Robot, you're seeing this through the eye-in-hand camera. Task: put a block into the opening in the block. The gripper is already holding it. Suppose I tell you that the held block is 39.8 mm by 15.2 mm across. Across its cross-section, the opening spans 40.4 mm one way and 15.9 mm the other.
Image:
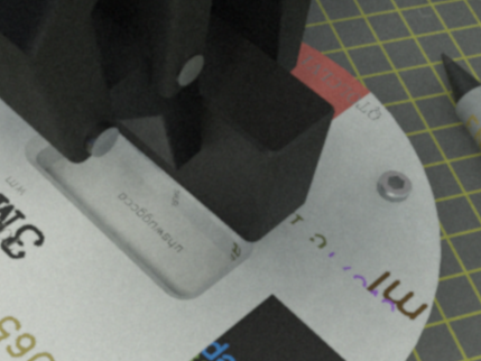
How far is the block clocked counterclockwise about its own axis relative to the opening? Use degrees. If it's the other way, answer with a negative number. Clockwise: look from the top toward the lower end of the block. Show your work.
Across its lower end, its midline runs from (123, 92) to (278, 221)
Matched to the opening, that would run from (125, 91) to (276, 223)
So it's rolled about 1° counterclockwise
Answer: +1
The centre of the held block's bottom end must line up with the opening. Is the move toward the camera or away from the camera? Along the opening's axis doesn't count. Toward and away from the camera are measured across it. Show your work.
Lower end at (198, 154), opening at (137, 196)
Gap along the axis ≈ 6.2 mm
Pushed straight in, it lands at (195, 176)
Its miss has a component of 26.2 px away from the camera
Scale that way ≈ 4.42 px/mm
Offset = 26.2 / 4.42 = 5.9 mm
Answer: Toward
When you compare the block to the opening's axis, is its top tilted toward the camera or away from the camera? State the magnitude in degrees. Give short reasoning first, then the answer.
If it were straight, the block would be seen about 40° from end-on
It's seen about 40° from end-on
Its top leans 40 - 40 = 0°
Answer: 0°
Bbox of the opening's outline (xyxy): [30, 108, 248, 294]
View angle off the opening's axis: 37°
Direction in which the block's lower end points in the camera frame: [-0.09, 0.48, 0.87]
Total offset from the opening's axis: 11.6 mm
